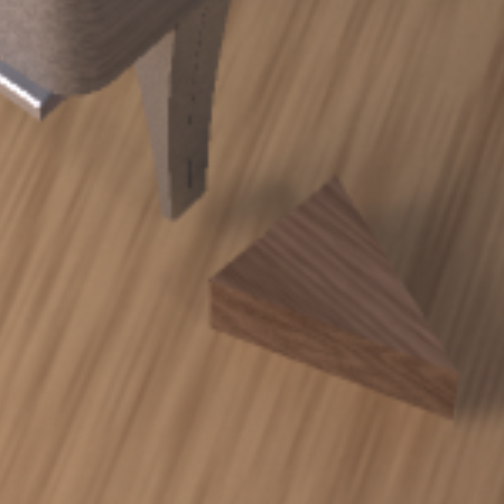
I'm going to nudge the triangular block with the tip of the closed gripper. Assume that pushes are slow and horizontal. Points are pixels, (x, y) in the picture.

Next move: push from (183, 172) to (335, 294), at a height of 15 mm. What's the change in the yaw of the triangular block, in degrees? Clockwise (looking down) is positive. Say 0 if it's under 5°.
0
